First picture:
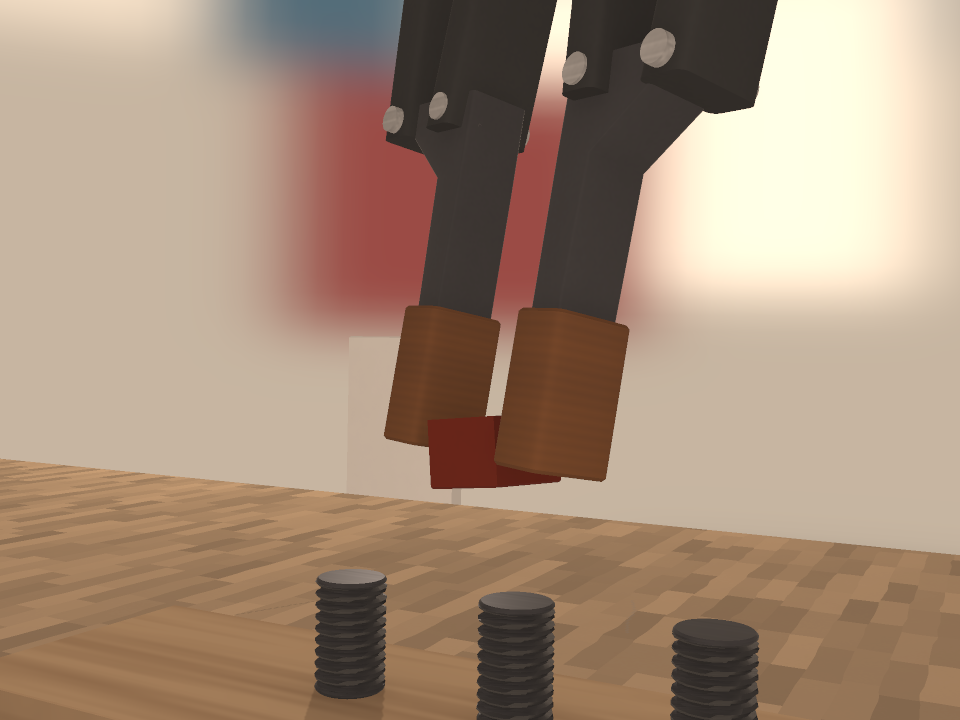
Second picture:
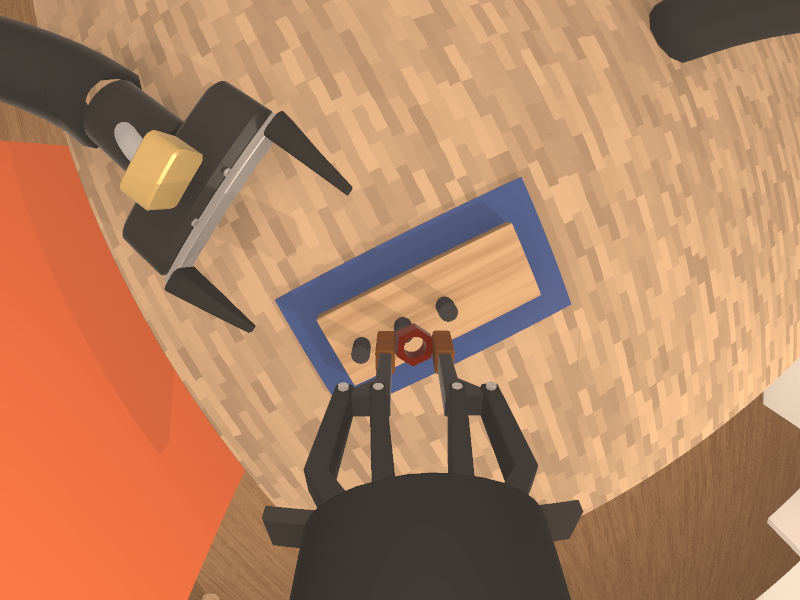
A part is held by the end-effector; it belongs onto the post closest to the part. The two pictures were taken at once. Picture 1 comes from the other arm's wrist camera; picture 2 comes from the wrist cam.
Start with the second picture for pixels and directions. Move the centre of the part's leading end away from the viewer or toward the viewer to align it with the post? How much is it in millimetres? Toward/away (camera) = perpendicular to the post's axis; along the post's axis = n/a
1 mm away
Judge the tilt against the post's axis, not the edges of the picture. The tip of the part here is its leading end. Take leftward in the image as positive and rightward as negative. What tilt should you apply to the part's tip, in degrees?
-6°
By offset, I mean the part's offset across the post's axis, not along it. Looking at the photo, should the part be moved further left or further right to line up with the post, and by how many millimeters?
Further left, 4 mm
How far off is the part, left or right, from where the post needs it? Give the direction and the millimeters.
4 mm right
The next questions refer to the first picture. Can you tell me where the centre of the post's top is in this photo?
(516, 600)
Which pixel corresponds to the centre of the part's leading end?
(495, 483)
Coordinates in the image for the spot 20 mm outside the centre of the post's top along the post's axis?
(519, 468)
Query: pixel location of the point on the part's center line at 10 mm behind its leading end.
(491, 418)
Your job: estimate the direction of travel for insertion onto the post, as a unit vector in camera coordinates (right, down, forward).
[-0.02, 1.00, 0.01]
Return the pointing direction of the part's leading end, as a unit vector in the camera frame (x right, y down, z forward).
[0.05, 1.00, -0.07]
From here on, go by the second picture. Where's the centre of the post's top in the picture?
(404, 334)
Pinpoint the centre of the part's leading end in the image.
(411, 341)
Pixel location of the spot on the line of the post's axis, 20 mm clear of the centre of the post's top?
(405, 346)
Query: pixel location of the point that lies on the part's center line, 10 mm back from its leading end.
(415, 347)
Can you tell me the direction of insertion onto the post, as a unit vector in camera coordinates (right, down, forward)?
[-0.04, -0.24, 0.97]
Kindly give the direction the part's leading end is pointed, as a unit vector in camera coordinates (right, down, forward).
[-0.14, -0.23, 0.96]
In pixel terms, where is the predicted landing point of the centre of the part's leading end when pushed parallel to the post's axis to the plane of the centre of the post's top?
(410, 331)
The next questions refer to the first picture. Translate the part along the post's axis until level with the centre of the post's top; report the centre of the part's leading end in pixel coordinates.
(492, 596)
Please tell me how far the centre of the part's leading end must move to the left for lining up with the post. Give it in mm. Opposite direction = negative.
-4
